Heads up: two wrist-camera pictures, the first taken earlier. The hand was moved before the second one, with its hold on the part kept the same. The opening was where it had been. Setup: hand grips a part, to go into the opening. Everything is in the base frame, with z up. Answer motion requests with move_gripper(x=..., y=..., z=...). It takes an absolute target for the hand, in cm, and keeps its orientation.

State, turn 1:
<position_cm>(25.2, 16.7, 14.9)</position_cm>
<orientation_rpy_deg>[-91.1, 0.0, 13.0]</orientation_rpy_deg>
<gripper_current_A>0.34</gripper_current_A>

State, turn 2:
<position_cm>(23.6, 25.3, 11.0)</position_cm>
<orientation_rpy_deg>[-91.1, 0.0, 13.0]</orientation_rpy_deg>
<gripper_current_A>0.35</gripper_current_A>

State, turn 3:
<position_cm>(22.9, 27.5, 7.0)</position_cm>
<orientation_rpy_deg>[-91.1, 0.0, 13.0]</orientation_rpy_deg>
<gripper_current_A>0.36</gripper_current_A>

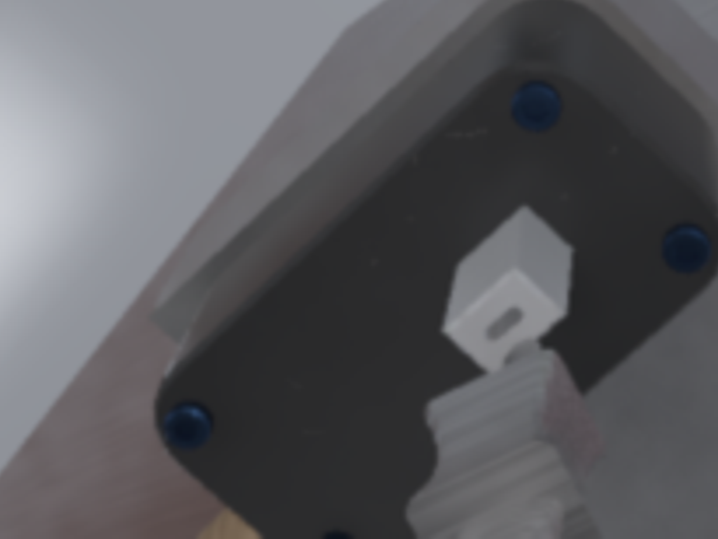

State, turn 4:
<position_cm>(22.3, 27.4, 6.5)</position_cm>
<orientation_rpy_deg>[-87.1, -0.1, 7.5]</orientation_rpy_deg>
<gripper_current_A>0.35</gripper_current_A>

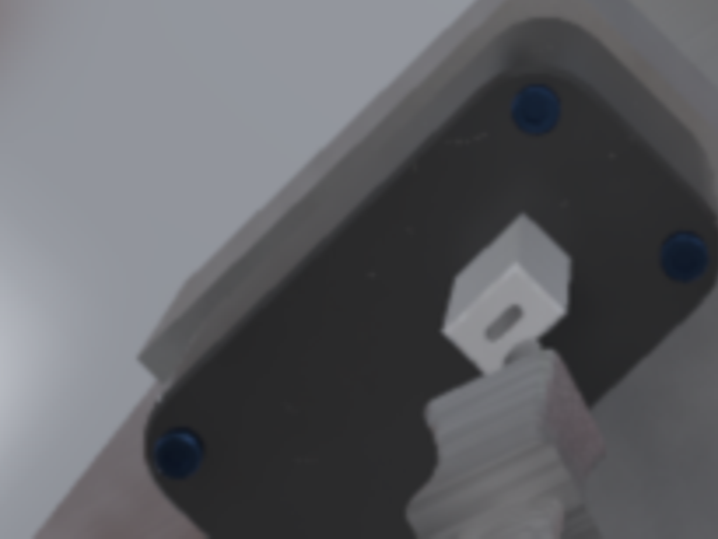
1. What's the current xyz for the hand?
(22.3, 27.4, 6.5)
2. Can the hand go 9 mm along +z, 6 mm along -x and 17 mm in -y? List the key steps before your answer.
Now at (22.3, 27.4, 6.5)
Move by (-0.6, -1.7, 0.9)
x: 22.3 - 0.6 = 21.7
y: 27.4 - 1.7 = 25.7
z: 6.5 + 0.9 = 7.4
Final answer: move_gripper(x=21.7, y=25.7, z=7.4)
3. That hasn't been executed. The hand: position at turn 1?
(25.2, 16.7, 14.9)
